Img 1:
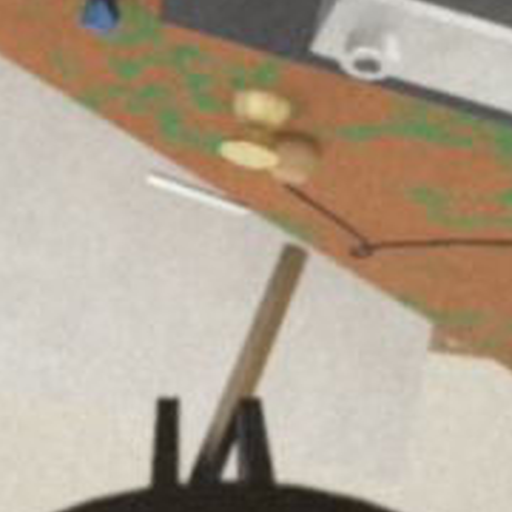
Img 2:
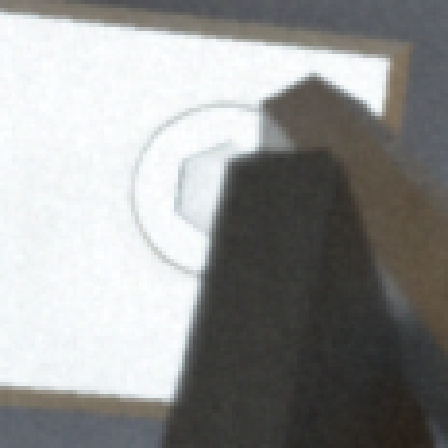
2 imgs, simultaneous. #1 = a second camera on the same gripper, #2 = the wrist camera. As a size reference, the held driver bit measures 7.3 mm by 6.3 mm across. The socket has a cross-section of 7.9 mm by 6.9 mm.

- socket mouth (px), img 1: (366, 65)
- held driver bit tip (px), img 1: (296, 250)
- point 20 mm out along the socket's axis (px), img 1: (350, 138)
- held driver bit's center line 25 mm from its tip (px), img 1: (259, 341)
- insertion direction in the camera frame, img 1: [0.26, -0.94, 0.23]
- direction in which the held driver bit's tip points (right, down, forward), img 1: [0.39, -0.82, 0.42]
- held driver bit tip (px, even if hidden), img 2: (310, 129)
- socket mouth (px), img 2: (223, 191)
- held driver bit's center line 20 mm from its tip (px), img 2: (367, 201)
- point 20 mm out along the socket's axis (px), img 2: (214, 189)
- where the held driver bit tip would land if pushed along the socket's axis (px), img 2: (310, 146)
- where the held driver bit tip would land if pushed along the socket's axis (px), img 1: (338, 66)
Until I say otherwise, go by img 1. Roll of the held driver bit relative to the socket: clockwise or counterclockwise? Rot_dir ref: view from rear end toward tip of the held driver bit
counterclockwise
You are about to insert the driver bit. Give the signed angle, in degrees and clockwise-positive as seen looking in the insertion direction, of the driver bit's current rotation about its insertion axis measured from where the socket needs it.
-5.9°
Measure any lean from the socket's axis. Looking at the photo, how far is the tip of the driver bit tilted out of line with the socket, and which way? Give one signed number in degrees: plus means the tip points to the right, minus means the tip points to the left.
7.3°
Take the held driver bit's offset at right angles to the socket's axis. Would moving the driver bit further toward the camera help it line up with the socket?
Yes
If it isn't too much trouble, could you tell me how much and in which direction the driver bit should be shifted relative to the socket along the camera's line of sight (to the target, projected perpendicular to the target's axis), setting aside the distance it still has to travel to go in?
2.7 mm toward the camera
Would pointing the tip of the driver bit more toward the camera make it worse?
No
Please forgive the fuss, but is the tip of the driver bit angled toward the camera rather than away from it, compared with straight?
No
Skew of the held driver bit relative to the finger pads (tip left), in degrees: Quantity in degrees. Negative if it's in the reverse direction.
-23.2
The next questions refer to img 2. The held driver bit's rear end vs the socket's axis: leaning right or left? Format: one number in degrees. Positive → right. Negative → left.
8.8
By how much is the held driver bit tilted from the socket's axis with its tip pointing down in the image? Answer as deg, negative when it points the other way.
-12.6
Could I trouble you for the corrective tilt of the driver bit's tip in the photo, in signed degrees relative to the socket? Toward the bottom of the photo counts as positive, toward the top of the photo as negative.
+12.6°
